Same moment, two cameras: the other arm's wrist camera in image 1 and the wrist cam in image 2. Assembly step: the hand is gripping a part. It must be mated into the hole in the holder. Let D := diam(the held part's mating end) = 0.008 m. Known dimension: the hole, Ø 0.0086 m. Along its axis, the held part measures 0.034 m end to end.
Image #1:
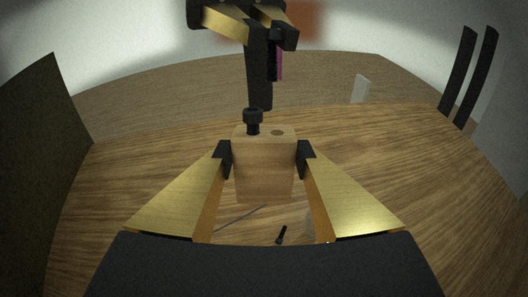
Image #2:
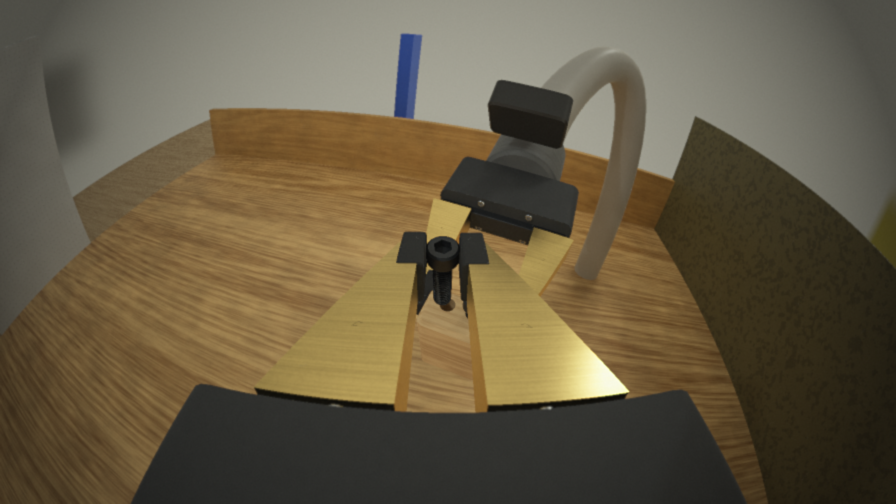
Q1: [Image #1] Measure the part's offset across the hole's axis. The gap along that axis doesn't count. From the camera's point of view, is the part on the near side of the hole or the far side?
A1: The far side.
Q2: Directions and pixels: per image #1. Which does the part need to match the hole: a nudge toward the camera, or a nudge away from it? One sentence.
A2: It needs a nudge toward the camera.
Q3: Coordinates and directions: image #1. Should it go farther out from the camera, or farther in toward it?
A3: Farther in toward the camera, 15.0 mm.
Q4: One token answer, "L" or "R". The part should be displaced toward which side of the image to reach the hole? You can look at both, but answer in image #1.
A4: R
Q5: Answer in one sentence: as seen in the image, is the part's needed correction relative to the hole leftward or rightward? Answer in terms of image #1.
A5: Its needed correction is rightward.
